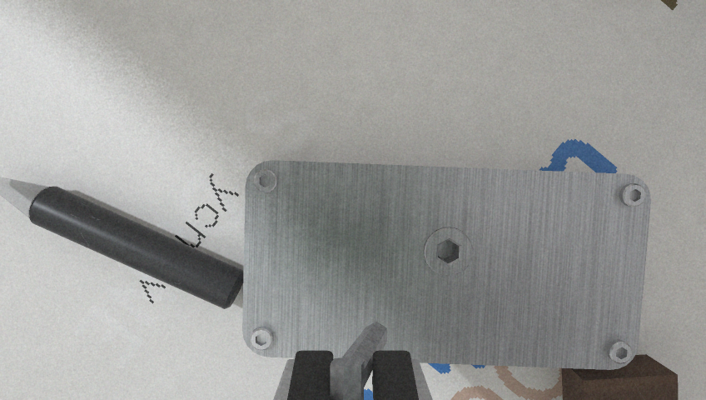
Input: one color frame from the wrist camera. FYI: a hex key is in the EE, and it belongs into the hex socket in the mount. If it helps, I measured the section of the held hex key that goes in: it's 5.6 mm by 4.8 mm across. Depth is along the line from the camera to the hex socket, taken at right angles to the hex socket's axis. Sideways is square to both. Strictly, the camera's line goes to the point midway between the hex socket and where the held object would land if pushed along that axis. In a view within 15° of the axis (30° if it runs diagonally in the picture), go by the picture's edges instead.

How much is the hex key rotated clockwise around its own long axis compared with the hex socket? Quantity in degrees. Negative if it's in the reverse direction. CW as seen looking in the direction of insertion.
-2.2

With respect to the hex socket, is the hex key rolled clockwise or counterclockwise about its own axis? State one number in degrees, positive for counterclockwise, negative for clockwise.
2.2

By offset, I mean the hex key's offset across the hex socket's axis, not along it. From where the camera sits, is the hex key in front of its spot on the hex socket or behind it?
behind

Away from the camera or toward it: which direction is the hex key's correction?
Toward the camera.

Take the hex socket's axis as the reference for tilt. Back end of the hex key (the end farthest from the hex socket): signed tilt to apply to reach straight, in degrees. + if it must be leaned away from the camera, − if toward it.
12.0°

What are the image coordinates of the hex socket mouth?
(449, 252)

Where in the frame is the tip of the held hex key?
(376, 333)

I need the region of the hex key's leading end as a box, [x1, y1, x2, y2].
[365, 321, 387, 345]

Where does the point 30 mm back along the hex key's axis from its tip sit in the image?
(351, 374)

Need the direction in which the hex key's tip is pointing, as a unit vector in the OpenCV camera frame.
[0.19, 0.06, 0.98]

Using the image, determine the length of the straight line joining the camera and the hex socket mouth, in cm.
12.7 cm

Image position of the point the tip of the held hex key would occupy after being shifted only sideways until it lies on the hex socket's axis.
(467, 268)

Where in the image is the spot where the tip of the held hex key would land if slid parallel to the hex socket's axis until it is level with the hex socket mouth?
(372, 307)

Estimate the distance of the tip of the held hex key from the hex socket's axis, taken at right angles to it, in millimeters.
25.0 mm
